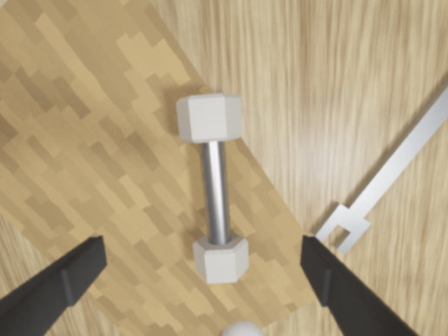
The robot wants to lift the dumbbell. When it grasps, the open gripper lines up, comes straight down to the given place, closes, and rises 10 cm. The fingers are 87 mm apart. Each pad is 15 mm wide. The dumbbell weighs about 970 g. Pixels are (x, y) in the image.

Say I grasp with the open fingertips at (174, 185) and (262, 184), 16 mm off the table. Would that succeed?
Yes
